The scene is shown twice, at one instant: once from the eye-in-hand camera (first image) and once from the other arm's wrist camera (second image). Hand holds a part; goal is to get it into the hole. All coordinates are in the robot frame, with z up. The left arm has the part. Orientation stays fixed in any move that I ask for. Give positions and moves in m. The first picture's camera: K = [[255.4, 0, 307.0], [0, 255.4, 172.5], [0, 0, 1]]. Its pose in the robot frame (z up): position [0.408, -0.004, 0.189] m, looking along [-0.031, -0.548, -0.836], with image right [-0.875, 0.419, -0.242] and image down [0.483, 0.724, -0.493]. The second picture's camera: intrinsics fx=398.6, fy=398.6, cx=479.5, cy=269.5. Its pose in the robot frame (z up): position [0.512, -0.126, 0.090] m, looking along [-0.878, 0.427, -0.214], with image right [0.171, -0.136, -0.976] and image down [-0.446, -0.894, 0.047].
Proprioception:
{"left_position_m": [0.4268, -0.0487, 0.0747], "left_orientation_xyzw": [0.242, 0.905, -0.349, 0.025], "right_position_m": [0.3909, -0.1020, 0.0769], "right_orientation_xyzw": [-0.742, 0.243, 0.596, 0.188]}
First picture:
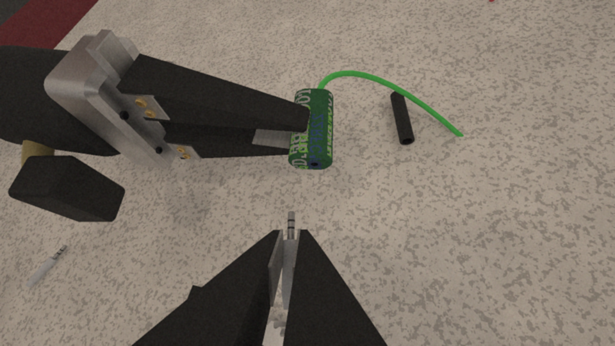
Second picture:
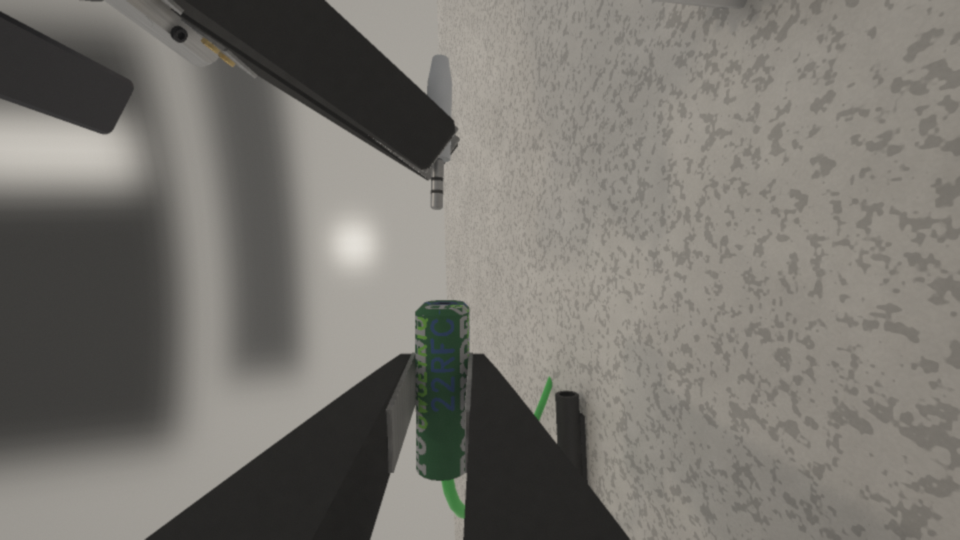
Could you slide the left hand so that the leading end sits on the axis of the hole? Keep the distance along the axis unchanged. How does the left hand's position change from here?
[-0.0083, 0.0046, -0.0034]
